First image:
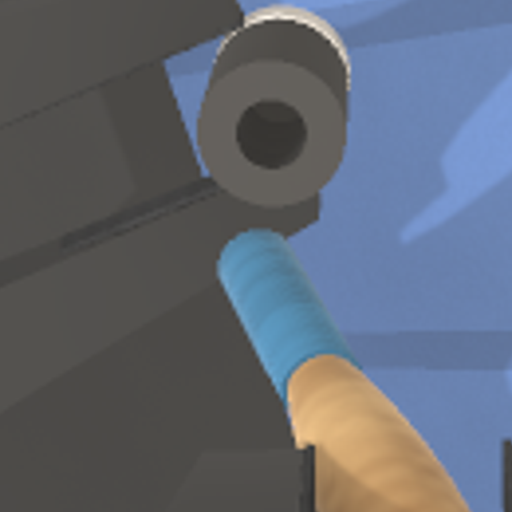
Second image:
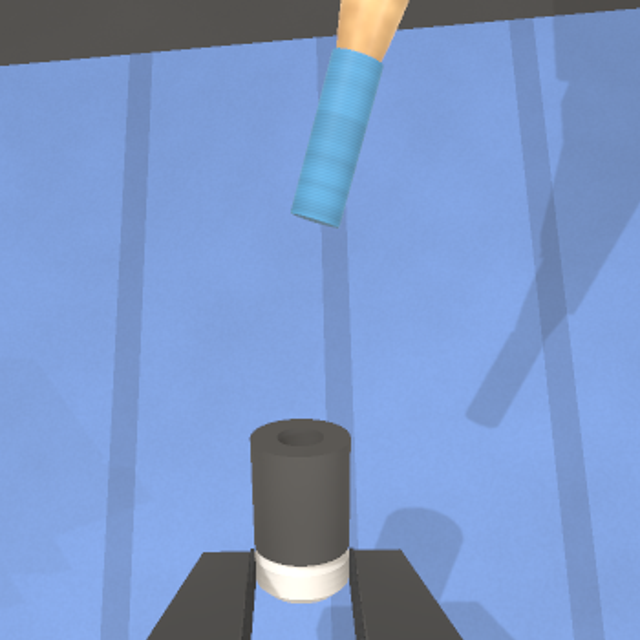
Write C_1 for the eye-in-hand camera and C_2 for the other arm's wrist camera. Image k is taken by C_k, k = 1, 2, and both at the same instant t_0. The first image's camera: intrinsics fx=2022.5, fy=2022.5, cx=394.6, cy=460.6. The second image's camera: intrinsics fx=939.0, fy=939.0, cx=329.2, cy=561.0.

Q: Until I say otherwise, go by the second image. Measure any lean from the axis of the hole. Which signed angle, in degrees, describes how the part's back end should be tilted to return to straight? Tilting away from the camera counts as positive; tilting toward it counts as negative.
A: -14°
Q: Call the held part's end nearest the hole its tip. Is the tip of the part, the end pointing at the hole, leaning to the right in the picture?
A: No
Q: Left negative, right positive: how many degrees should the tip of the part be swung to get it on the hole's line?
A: 16°
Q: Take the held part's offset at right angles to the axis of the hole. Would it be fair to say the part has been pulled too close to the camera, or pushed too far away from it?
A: pulled
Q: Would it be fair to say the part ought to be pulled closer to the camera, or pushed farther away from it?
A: pushed
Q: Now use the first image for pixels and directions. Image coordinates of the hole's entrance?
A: [271, 134]
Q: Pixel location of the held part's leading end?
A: [255, 262]
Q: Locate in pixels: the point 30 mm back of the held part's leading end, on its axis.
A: [369, 472]
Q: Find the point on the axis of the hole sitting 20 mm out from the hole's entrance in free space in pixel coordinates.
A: [259, 201]
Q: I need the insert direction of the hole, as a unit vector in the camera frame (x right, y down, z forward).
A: [0.00, -0.43, 0.90]
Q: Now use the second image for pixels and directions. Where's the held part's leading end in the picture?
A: [314, 220]
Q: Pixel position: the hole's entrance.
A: [300, 437]
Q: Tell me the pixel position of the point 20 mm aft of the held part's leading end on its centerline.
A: [361, 46]
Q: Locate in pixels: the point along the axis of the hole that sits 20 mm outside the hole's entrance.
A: [298, 291]
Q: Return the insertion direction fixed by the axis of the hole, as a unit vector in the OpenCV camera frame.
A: [0.00, 0.87, 0.50]
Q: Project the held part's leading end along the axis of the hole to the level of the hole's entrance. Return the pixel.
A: [316, 438]
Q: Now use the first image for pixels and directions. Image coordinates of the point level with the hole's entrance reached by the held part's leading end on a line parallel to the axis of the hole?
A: [273, 158]
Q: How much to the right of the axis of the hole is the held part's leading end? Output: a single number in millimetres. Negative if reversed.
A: +0.5
